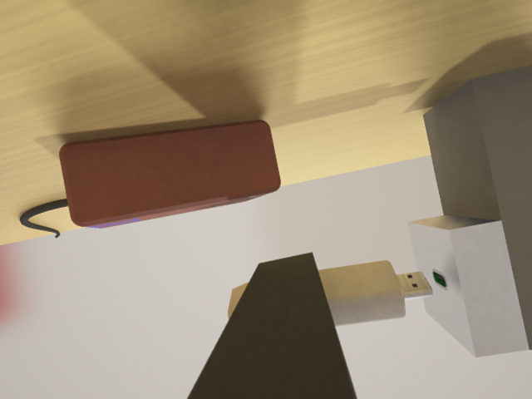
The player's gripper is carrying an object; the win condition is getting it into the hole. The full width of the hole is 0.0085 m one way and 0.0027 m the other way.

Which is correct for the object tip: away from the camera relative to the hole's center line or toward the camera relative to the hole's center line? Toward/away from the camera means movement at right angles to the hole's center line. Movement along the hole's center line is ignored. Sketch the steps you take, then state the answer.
Leading end at [426, 283], hole at [439, 279]
Gap along the axis ≈ 3.5 mm
Pushed straight in, it lands at [441, 280]
Its miss has a component of 1.6 px toward the camera
Scale that way ≈ 1.23 px/mm
Offset = 1.6 / 1.23 = 1.3 mm
So: Toward
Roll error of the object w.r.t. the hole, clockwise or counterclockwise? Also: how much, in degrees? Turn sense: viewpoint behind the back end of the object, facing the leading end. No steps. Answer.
Clockwise, 23 deg
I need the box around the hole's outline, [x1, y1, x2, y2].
[433, 271, 446, 287]
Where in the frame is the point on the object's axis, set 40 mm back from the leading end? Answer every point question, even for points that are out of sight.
[263, 305]
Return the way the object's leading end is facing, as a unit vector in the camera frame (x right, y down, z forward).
[0.98, -0.17, -0.12]
